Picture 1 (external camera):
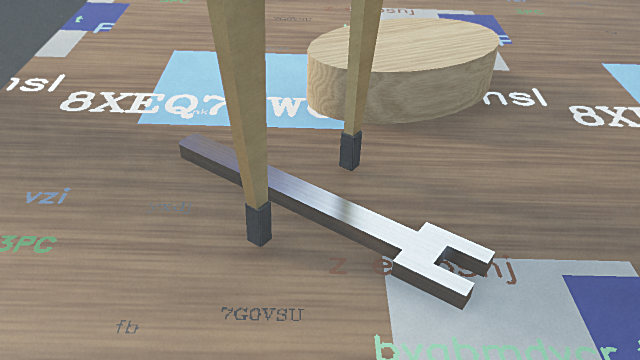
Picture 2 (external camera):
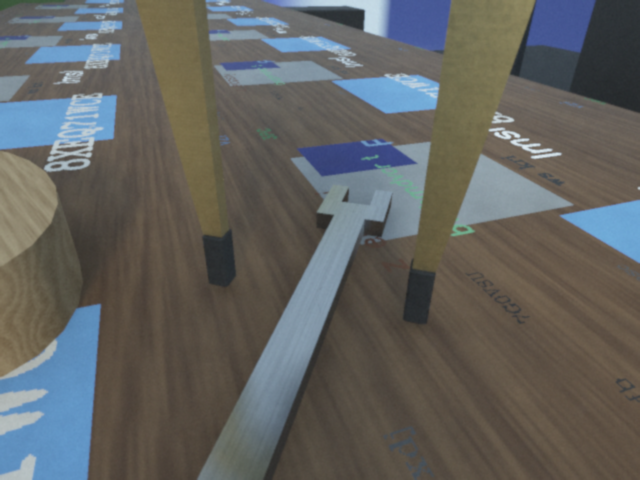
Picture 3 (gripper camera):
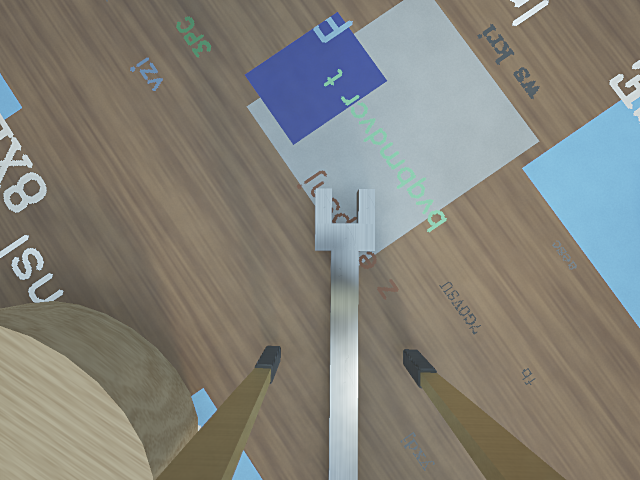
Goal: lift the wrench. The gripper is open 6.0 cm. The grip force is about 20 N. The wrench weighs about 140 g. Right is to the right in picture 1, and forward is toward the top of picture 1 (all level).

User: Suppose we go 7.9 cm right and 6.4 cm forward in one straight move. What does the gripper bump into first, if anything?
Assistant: The wrench
